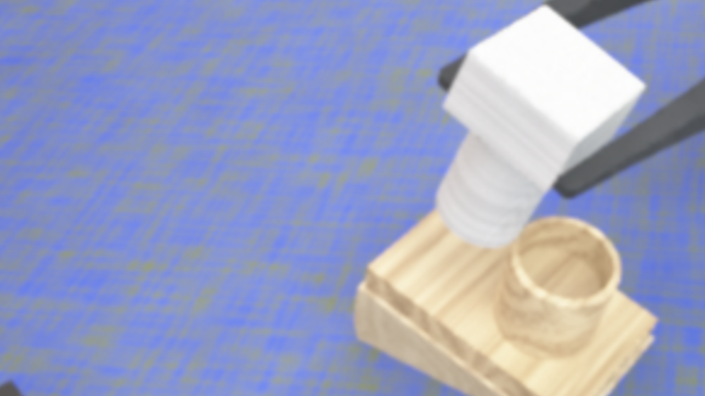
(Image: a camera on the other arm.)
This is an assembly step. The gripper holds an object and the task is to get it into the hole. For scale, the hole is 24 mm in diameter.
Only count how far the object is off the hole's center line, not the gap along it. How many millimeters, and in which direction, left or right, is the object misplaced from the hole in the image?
23.9 mm, left

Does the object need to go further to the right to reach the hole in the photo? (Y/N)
Y

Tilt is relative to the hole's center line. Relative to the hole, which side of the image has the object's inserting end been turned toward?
Left

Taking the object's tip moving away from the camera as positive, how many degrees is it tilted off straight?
-4°

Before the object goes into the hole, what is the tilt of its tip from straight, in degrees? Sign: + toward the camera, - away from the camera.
+4°

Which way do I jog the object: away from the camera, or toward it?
toward

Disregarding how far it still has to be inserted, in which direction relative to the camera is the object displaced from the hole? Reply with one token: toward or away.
away

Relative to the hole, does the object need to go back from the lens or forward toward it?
Forward toward the lens, 3.7 mm.
